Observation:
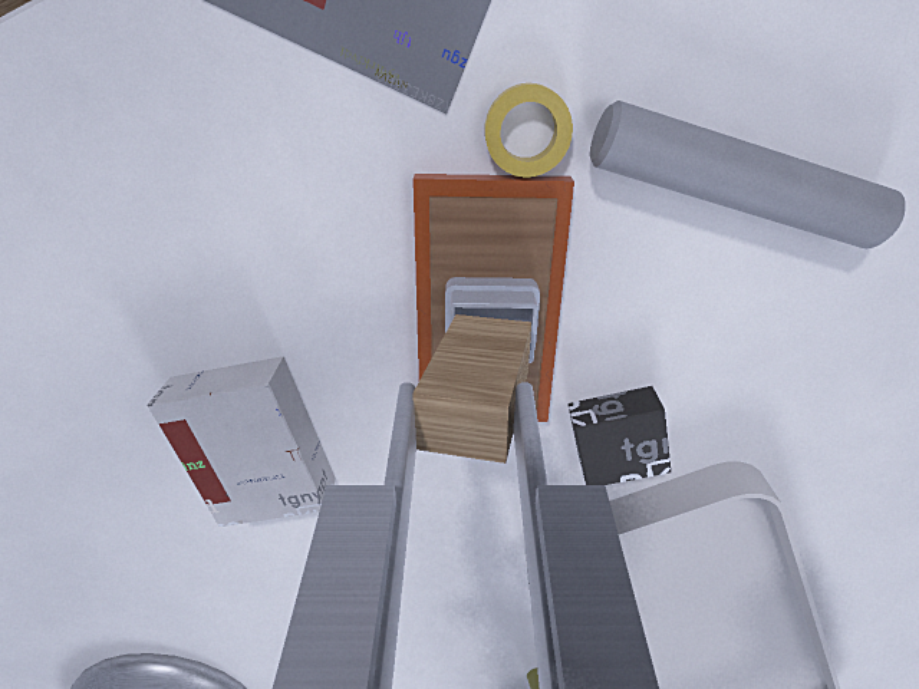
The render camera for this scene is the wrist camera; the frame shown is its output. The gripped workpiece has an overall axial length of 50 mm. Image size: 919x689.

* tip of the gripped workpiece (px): [492, 343]
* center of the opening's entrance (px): [492, 334]
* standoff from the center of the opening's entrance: 7 mm
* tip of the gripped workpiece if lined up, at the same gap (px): [493, 343]
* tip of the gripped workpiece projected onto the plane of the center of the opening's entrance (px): [491, 334]
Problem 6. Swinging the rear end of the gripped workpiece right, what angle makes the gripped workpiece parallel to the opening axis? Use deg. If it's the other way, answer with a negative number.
+13
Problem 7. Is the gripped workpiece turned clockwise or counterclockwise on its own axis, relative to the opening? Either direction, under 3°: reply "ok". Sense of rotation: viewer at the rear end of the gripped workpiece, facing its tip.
ok
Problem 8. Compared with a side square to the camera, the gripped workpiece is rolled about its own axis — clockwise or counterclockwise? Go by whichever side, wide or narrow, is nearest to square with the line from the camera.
counterclockwise
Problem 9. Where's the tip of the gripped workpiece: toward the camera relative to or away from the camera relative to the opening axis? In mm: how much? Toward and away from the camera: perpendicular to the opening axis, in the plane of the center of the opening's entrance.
0 mm
